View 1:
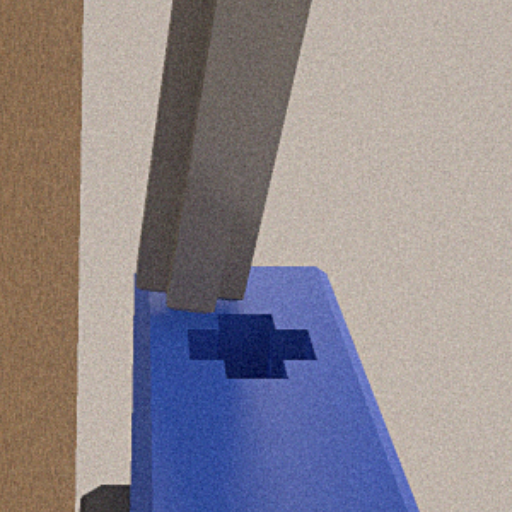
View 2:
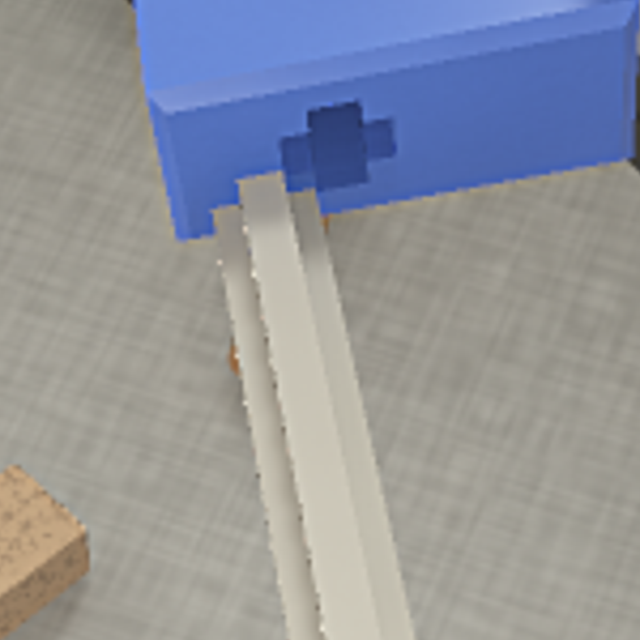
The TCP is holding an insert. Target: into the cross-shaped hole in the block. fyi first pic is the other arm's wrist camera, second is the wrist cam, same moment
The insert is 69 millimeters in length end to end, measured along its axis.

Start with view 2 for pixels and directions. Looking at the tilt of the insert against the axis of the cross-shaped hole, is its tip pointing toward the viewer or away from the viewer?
away
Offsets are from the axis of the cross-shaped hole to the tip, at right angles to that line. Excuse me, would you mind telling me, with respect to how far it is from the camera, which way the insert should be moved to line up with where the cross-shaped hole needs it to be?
Nearer the camera
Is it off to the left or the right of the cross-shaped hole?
left
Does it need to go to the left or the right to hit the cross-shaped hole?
right
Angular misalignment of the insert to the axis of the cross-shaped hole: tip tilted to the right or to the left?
left
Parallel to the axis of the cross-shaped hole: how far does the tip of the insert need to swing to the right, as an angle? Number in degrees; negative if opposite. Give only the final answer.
2
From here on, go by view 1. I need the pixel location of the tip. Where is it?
(187,288)
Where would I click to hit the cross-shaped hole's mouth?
(250,344)
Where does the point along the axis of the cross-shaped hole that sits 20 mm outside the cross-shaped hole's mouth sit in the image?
(274,64)
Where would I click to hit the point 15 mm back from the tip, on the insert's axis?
(221,100)
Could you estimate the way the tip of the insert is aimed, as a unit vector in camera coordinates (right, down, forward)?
[-0.13, 0.79, 0.60]
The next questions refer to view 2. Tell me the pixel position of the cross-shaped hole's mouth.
(338,147)
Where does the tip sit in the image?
(264,211)
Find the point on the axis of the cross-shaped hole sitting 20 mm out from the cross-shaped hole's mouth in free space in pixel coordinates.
(370,340)
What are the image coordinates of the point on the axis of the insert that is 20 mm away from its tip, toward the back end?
(298,380)
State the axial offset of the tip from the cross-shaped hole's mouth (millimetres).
1
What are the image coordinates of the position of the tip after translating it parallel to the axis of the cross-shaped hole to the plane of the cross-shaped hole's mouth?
(262,200)
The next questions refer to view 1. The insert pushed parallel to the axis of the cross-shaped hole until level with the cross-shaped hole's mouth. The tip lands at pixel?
(187,301)
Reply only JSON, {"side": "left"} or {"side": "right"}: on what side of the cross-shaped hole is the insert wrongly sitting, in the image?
{"side": "left"}
